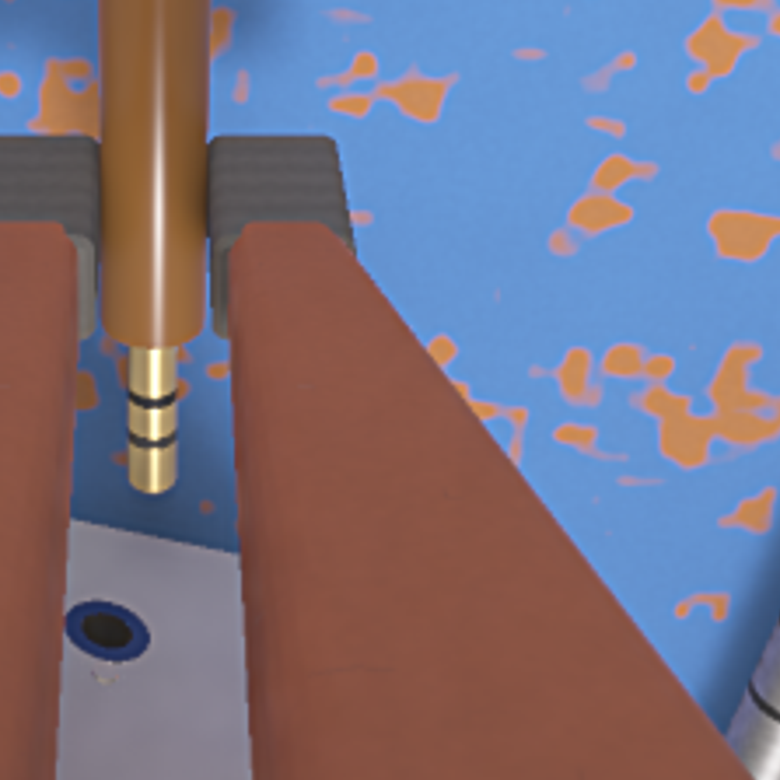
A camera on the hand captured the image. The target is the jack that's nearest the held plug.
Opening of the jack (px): [106, 630]
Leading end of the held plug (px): [152, 483]
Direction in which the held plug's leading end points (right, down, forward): [0.00, 0.91, 0.41]
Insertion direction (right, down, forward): [-0.24, 0.89, 0.39]
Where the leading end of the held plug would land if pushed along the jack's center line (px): [108, 630]
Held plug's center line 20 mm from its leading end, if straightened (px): [220, 250]
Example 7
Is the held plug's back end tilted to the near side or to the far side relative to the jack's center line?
Near side
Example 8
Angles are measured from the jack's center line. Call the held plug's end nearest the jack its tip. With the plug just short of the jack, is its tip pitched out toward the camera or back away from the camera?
Back away from the camera
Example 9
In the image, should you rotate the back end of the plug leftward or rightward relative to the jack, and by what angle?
Rightward, 13°
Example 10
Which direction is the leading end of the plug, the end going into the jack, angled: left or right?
right
